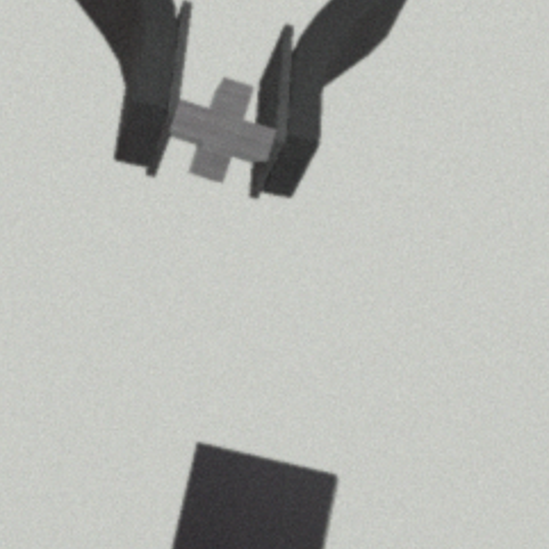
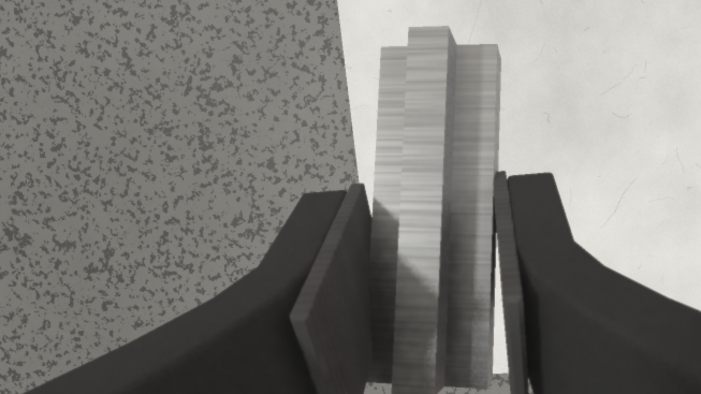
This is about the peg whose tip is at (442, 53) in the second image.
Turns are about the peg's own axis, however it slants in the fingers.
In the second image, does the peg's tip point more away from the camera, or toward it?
Away
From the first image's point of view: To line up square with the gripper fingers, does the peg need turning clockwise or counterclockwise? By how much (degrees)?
Counterclockwise, 6°
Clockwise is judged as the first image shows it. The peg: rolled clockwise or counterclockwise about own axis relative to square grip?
Clockwise
